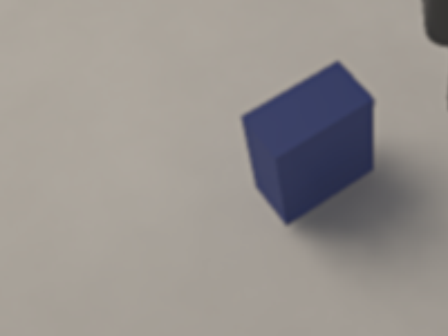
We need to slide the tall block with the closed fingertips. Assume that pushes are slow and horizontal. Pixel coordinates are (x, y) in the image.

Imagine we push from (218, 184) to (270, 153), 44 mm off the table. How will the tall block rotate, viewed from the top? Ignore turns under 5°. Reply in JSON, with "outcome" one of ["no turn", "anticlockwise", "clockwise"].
{"outcome": "no turn"}
